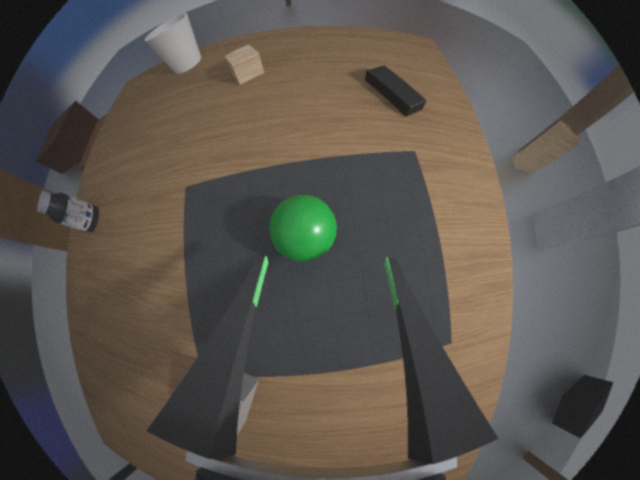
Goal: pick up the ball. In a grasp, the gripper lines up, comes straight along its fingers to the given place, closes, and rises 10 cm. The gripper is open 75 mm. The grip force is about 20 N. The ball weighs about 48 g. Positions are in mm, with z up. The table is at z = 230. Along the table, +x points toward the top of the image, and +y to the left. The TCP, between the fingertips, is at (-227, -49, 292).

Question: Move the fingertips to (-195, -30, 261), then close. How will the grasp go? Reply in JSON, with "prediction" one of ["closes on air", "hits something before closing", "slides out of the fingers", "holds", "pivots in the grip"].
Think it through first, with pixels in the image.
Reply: Open fingertips: (257, 222) and (350, 222)
Their height above the table: 31 mm
Way in: clear.
The fingers overlap it by 27 mm from their tips.
Width at the pads: 52 mm
Once gripped, the pads press on it about 10° from head-on.
Weight: about 48 g
Center of mass: (302, 228)
The pads can hold that.
Answer: {"prediction": "holds"}
